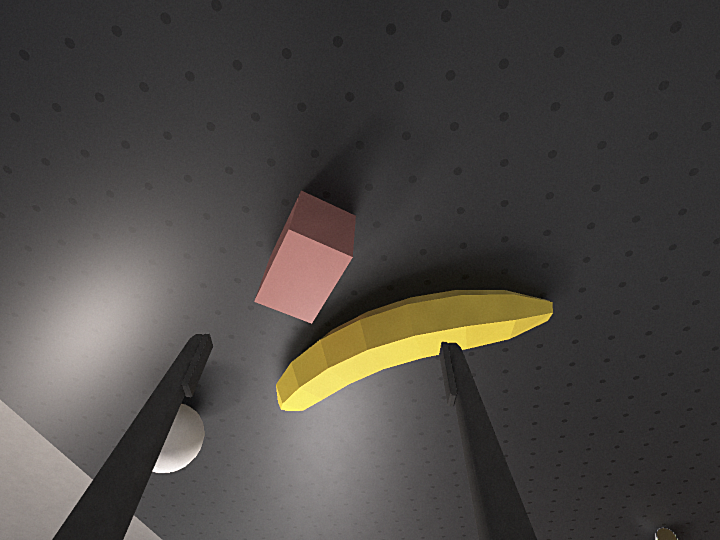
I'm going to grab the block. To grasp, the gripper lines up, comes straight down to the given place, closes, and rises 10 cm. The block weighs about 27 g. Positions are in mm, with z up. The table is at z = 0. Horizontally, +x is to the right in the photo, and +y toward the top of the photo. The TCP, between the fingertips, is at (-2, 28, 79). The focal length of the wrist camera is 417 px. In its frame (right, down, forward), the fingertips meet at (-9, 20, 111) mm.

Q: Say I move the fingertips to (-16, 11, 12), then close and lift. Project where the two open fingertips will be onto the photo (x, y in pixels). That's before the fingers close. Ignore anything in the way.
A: (238, 250) and (382, 255)

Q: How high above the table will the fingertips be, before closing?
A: 12 mm

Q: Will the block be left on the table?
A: No
